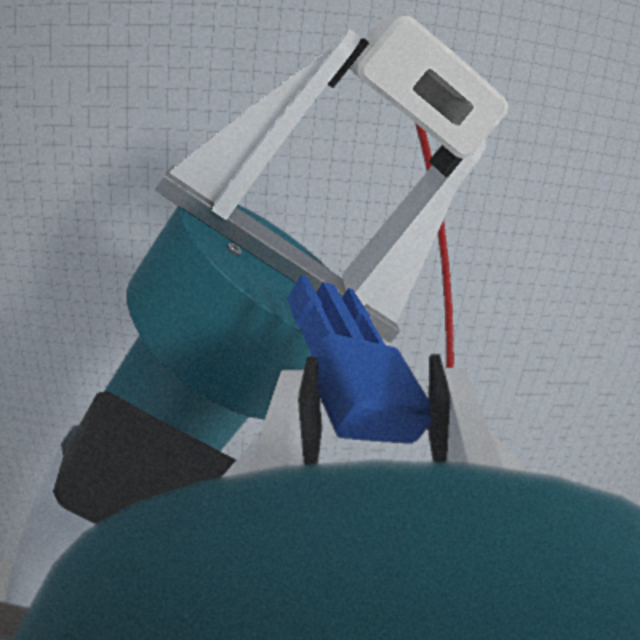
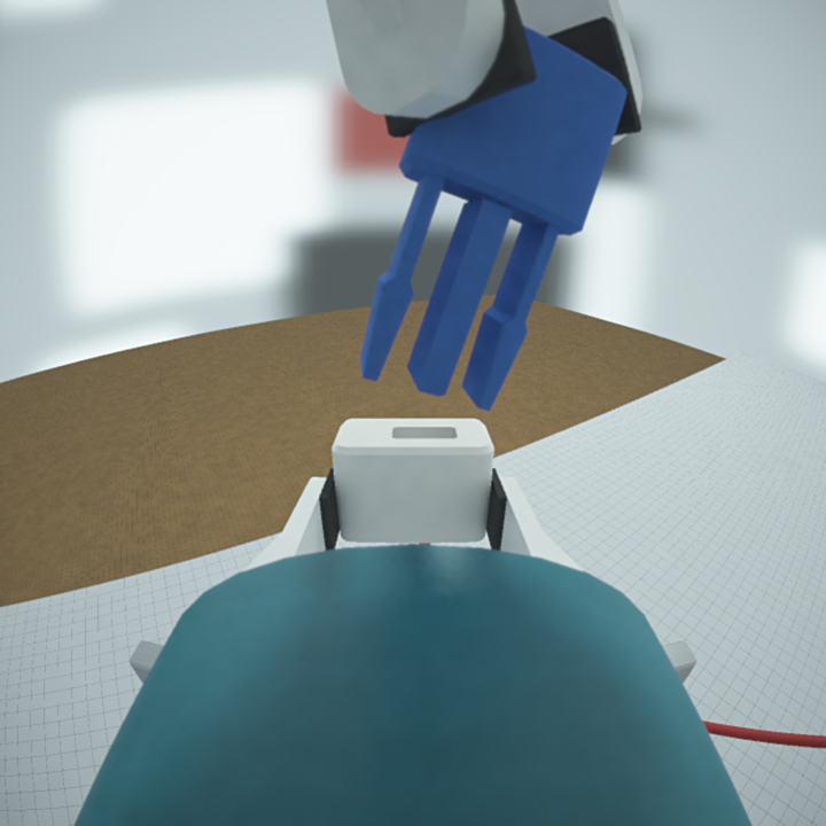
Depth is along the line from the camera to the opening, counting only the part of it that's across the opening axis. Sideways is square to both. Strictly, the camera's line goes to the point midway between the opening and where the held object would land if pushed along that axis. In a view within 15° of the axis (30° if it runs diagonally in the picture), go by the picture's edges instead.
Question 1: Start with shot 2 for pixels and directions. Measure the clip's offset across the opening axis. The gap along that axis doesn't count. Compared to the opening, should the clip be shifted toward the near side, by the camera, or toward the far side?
Toward the far side, 57 mm.
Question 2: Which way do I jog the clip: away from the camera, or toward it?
away
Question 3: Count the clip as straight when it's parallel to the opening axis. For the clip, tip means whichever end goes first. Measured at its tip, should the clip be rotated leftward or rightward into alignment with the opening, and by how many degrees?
Rightward, 18°
